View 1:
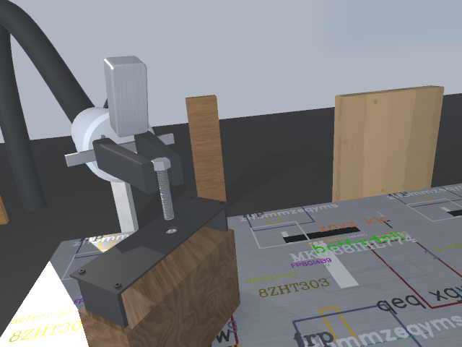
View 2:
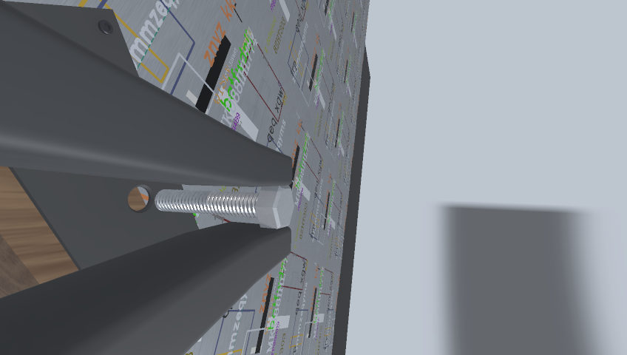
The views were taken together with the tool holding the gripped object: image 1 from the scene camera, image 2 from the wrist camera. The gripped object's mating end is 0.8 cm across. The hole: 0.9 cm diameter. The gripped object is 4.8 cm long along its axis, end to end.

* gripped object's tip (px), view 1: (169, 217)
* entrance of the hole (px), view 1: (171, 229)
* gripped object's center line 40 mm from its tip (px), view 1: (161, 170)
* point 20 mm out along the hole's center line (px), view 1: (167, 207)
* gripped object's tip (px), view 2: (163, 200)
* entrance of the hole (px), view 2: (141, 198)
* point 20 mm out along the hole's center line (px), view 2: (183, 201)
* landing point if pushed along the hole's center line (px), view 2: (141, 198)
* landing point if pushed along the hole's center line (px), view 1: (171, 230)
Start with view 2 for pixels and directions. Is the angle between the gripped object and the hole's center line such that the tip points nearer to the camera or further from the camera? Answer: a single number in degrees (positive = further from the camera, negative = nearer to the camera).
0
